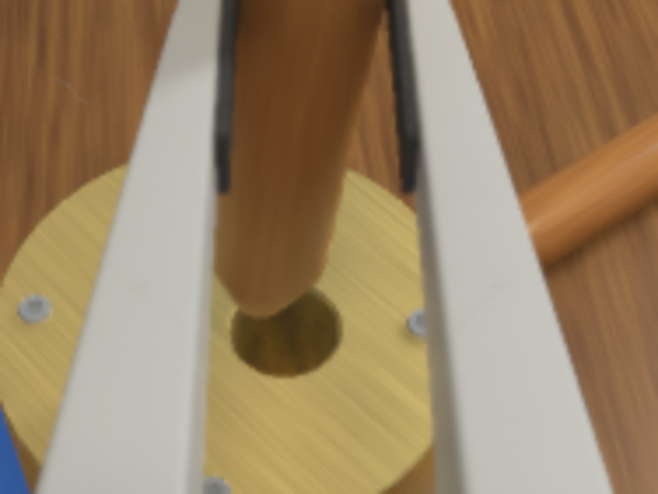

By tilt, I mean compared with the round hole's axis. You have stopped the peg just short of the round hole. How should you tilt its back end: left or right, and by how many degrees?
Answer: Left, 7°
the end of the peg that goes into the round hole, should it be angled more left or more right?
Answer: right
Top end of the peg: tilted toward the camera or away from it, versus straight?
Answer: Away
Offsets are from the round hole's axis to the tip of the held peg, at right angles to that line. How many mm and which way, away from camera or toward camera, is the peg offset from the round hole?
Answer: 6.0 mm toward the camera.
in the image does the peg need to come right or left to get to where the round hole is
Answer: right
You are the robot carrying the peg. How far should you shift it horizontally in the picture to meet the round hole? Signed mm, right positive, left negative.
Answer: +4.0 mm
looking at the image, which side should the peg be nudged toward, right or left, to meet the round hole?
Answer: right
